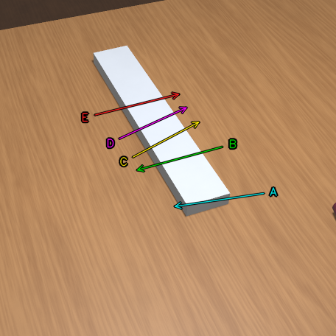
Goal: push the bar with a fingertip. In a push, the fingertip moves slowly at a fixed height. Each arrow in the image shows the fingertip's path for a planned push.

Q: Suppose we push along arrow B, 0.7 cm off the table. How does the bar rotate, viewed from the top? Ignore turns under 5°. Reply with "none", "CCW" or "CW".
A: CW
